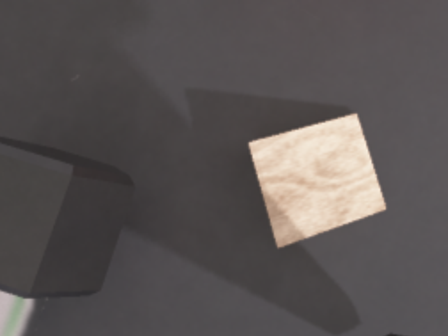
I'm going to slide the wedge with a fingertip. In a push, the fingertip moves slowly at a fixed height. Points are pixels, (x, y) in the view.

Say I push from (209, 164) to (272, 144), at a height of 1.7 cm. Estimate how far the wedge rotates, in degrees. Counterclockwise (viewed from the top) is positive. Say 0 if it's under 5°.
-23
